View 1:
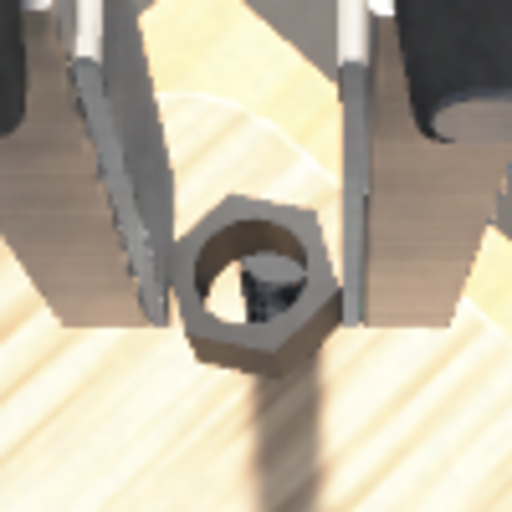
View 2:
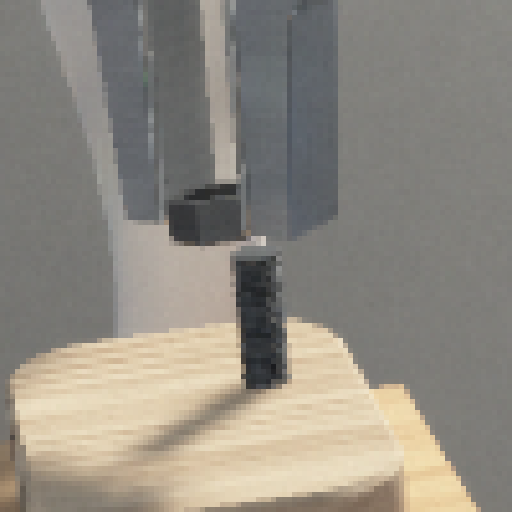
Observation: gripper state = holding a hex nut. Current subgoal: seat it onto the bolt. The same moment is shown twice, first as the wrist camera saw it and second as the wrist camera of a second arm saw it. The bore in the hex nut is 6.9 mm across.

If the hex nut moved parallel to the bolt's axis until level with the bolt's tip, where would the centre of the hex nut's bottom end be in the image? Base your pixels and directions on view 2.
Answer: (221,264)
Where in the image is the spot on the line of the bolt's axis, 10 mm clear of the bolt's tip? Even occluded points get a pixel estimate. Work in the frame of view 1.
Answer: (274,183)
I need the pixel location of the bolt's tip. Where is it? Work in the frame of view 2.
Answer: (255,251)
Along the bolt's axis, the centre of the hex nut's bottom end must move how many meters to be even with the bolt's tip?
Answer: 0.0035 m
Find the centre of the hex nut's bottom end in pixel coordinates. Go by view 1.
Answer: (262,304)
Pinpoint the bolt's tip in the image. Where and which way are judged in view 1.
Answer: (280,245)
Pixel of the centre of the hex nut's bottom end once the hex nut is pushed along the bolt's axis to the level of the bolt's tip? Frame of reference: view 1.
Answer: (265,322)
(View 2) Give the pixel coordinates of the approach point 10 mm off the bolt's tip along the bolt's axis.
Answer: (248,168)
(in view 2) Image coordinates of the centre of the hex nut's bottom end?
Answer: (218,235)
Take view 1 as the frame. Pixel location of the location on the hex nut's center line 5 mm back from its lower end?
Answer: (251,271)
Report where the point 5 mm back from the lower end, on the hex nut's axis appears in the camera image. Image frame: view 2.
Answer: (213,193)
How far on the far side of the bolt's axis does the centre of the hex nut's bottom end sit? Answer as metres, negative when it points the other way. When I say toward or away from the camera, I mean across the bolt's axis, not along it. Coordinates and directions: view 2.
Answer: -0.0037
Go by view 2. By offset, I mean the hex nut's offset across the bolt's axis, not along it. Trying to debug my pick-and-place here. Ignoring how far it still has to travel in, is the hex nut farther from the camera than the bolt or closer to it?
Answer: Closer
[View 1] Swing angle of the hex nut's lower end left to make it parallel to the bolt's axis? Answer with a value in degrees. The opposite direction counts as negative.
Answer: +5
